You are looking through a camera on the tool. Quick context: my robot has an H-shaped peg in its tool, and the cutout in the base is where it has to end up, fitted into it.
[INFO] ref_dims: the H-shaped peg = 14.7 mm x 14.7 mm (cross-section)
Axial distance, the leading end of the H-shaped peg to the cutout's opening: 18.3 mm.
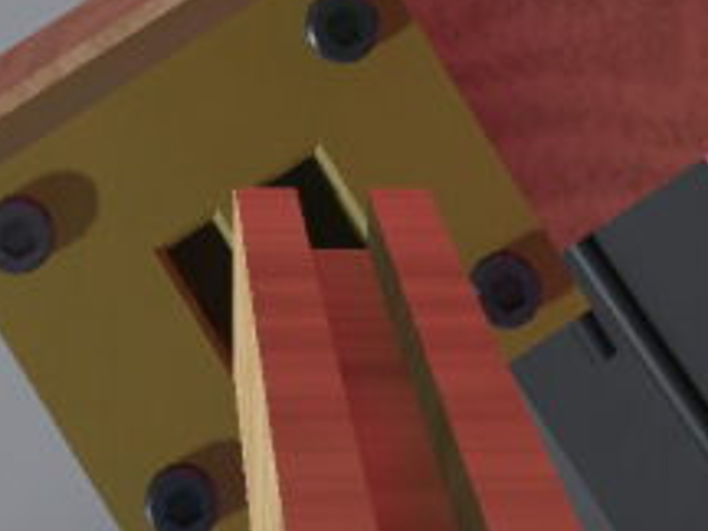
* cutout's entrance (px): (287, 279)
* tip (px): (331, 284)
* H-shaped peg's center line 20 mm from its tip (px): (353, 371)
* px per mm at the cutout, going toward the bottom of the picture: 12.1
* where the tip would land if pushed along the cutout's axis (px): (296, 233)
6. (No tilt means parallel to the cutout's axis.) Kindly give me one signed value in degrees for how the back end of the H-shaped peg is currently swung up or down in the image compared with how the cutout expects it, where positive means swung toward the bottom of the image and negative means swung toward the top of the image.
+4°
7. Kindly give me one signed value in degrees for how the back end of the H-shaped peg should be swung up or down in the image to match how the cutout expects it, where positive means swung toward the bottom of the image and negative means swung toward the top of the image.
-4°
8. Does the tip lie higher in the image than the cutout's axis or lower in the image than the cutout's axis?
higher
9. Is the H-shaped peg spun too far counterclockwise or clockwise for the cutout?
Clockwise
